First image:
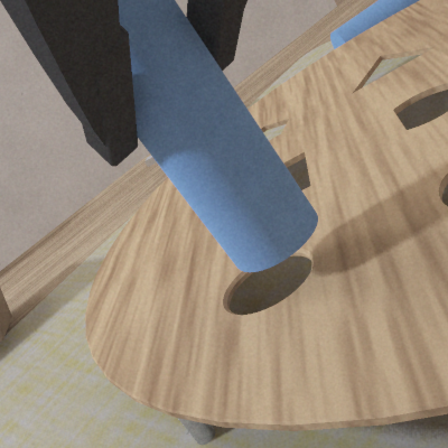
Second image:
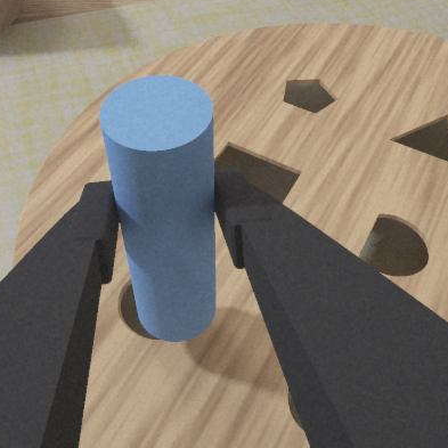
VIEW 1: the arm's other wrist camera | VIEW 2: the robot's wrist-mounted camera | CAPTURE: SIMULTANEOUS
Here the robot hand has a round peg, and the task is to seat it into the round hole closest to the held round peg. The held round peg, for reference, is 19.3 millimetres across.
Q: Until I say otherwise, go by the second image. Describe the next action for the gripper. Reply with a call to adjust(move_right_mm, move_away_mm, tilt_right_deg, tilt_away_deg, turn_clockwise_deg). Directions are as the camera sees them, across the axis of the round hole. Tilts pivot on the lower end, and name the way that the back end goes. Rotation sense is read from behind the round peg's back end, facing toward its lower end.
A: adjust(-4.2, 6.9, 4, 0, 0)
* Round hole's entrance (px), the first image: (266, 280)
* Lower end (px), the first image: (275, 239)
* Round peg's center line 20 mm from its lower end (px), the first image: (220, 162)
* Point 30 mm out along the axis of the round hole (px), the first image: (194, 168)
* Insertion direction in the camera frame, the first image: [0.55, 0.76, 0.36]
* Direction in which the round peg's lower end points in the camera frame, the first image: [0.59, 0.71, 0.37]
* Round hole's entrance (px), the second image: (160, 302)
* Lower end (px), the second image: (176, 305)
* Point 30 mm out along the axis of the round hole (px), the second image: (158, 232)
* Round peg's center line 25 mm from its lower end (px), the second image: (170, 244)
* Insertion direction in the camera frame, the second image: [-0.03, 0.69, 0.73]
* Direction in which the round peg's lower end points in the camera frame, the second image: [0.04, 0.68, 0.73]
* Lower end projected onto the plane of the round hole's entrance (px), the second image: (176, 325)
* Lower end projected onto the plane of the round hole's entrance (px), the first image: (297, 275)
